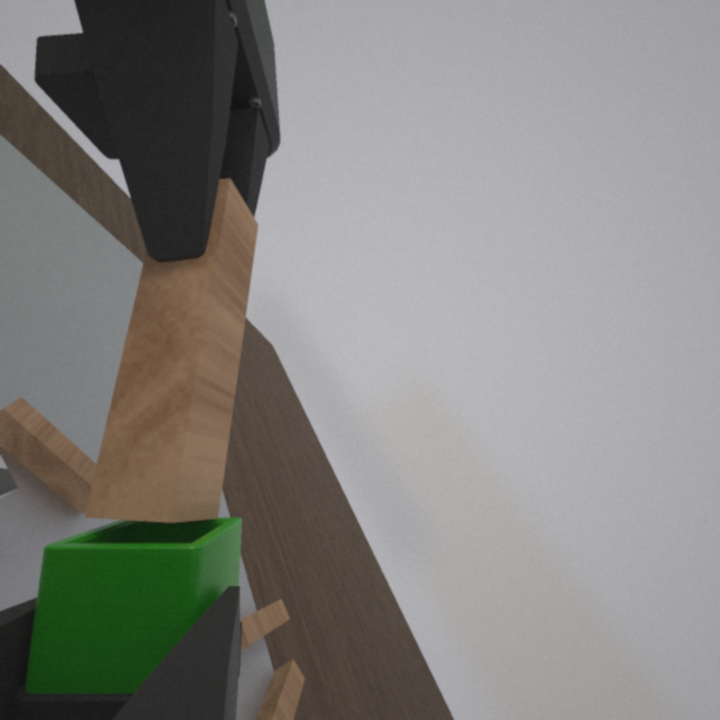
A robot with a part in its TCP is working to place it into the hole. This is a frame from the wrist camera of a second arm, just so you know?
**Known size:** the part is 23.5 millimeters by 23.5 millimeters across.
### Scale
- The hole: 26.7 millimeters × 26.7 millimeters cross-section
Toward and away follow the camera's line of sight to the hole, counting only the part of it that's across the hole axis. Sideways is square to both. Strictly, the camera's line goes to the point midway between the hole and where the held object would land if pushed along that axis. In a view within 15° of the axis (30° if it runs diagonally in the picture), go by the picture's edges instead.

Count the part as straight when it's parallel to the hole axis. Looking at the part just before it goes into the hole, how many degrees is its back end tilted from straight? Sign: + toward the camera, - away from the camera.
-6°
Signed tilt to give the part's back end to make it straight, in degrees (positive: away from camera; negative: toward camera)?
-6°
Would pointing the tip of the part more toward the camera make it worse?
Yes
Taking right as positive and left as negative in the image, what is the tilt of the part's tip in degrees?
-5°
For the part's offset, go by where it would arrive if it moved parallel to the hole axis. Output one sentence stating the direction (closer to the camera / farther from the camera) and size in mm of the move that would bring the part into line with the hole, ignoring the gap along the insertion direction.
Move it 5.4 mm closer to the camera.
